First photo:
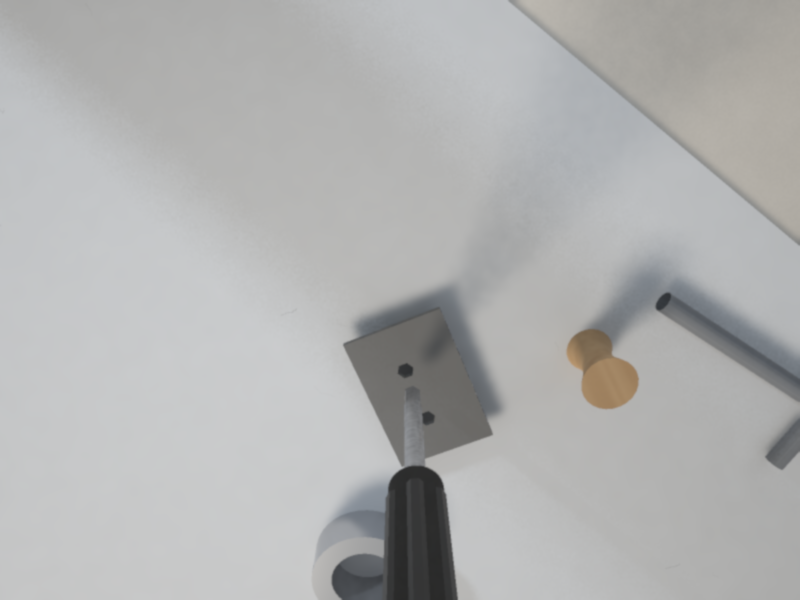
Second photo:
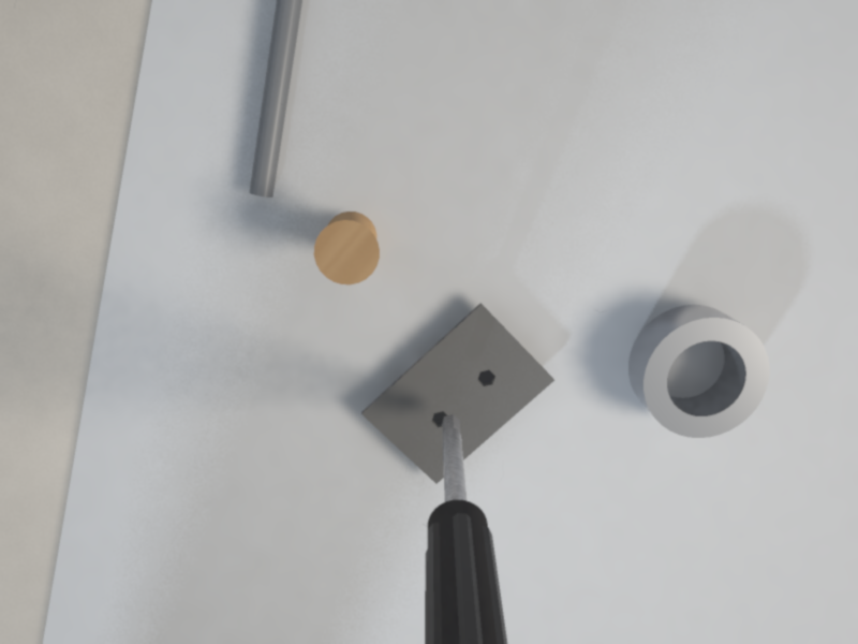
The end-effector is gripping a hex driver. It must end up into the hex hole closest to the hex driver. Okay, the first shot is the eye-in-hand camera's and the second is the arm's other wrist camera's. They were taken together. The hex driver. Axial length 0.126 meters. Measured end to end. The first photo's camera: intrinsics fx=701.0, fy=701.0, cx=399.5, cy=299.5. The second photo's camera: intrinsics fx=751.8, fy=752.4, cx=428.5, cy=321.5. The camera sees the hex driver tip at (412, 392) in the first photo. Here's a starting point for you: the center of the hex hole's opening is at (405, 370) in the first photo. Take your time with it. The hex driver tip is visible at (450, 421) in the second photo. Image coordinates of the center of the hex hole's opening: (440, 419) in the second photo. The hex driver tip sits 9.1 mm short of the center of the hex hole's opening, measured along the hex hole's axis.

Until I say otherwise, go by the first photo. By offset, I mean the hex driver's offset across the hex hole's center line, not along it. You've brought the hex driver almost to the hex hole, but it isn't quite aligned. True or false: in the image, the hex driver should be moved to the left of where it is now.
True
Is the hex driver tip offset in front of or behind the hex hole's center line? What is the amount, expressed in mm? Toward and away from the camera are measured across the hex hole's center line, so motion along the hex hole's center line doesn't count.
3.5 mm behind
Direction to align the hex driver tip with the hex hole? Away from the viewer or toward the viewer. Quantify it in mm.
3.5 mm toward
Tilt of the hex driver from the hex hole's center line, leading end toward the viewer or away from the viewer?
Away
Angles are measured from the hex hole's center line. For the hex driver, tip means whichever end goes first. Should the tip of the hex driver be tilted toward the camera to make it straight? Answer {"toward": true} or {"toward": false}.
{"toward": true}
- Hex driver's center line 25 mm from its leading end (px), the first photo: (413, 429)
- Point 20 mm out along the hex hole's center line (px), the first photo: (406, 400)
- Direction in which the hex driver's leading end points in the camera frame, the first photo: [0.00, -0.30, 0.95]
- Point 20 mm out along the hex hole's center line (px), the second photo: (445, 447)
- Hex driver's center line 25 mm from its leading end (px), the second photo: (453, 461)
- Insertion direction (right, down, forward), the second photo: [-0.05, -0.28, 0.96]
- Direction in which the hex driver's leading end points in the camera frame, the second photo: [0.00, -0.30, 0.95]
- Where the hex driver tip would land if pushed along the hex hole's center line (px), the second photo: (448, 409)
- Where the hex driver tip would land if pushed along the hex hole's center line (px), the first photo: (411, 379)
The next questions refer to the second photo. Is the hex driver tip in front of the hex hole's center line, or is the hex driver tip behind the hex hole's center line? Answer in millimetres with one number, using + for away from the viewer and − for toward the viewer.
-2.6
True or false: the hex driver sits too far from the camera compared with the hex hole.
False
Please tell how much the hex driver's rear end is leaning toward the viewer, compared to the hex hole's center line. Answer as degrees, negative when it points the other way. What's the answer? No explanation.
-0.6
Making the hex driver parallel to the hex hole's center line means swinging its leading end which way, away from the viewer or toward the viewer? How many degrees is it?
0.6 degrees away
